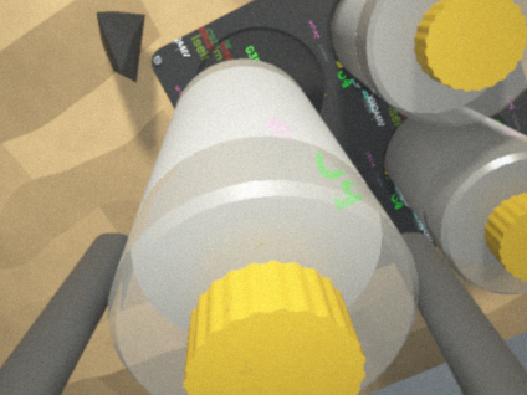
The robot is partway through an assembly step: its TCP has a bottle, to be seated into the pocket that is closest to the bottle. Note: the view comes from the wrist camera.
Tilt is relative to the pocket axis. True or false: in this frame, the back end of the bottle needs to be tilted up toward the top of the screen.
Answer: True
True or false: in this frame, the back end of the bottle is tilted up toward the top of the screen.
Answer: False
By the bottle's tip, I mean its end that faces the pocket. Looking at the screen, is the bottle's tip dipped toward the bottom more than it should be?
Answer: No
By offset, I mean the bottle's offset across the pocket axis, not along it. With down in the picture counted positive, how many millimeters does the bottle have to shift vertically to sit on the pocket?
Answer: -7 mm
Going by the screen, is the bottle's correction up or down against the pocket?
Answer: The correction is up on the screen.
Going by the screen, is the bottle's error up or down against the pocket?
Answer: The error is down on the screen.
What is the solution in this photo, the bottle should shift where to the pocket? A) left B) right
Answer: B
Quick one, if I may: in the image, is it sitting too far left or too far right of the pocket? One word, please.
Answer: left
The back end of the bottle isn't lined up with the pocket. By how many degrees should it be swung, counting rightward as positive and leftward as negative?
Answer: -7°
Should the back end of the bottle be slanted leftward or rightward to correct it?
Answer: It should be slanted leftward.
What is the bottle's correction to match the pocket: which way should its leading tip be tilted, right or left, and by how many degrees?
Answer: Right, 7 degrees
